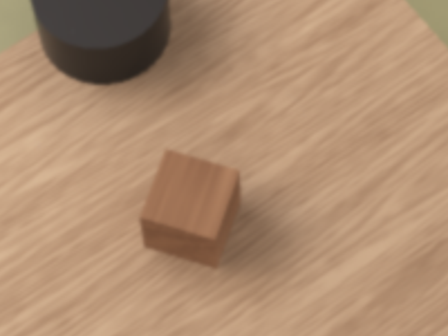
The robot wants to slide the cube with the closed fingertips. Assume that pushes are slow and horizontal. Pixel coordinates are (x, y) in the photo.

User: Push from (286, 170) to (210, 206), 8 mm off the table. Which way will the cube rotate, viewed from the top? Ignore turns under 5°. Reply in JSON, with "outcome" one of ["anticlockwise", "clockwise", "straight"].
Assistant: {"outcome": "straight"}
